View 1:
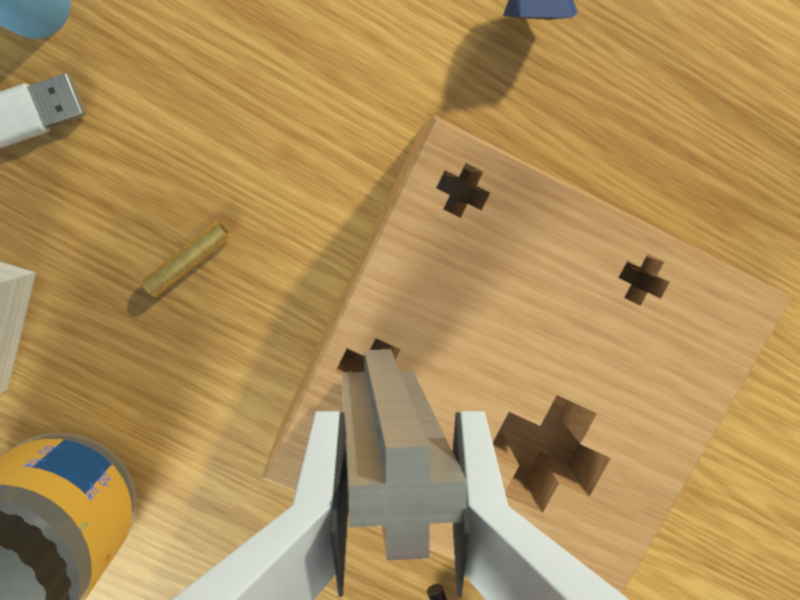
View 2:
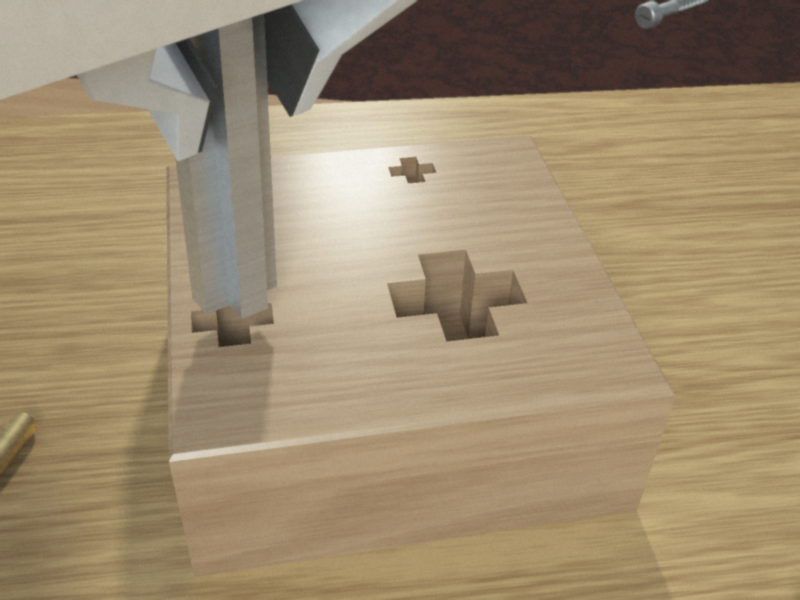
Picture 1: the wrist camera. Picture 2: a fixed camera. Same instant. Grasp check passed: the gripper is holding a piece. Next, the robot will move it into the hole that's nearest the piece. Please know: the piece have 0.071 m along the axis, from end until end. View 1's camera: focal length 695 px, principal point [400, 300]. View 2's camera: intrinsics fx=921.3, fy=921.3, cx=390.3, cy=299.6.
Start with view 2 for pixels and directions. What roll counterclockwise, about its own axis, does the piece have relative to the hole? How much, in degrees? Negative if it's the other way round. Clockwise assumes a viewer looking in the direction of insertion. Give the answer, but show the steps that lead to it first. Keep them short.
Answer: Across its tip, its midline runs from [199, 306] to [269, 279]
Matched to the hole, that would run from [194, 295] to [275, 289]
So it's rolled about 26° counterclockwise
Answer: 26
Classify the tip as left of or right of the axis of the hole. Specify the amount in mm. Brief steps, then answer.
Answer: Tip at [235, 292], hole at [232, 317]
Gap along the axis ≈ 7.4 mm
Pushed straight in, it lands at [238, 316]
Its miss has a component of 5.8 px right
Scale that way ≈ 4.39 px/mm
Offset = 5.8 / 4.39 = 1.3 mm
Answer: Right, 1.3 mm
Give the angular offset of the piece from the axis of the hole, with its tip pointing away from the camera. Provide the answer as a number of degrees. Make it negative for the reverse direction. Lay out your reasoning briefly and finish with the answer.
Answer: If it were straight, the piece would be seen about 49° from end-on
It's seen about 52° from end-on
Its rear end leans 52 - 49 = 3° farther from the camera, so its tip points closer to the camera
Answer: -3
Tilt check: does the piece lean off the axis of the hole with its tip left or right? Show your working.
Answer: Tip at [235, 292]
50 mm back along its center line: [217, 87]
If it were straight, that would be at [210, 94]
The difference has a component of 8.1 px right
At about 5.3 px/mm, that's 8.1 / 5.3 = 1.5 mm
Its rear end leans asin(1.5 / 50) = 2° that way, so its tip points left
Answer: Left
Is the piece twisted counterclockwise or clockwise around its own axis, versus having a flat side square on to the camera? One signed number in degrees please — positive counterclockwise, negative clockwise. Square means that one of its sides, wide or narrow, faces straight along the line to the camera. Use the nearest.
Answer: 26
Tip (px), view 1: [377, 384]
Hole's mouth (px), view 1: [372, 374]
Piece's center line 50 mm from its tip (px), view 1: [395, 454]
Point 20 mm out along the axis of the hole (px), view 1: [373, 398]
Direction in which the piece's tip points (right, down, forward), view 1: [-0.10, -0.13, 0.99]
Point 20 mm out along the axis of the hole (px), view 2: [223, 249]
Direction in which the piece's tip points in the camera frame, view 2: [-0.04, 0.78, 0.62]
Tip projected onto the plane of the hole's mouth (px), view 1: [377, 376]
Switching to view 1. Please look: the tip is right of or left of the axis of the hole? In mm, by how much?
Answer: Right, 1.2 mm
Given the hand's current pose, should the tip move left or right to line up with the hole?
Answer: Left
